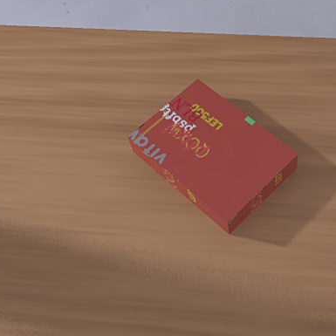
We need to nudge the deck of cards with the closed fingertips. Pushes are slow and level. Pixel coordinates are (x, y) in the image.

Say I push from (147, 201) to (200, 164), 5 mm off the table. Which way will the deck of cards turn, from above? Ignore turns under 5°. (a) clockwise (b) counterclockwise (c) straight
c
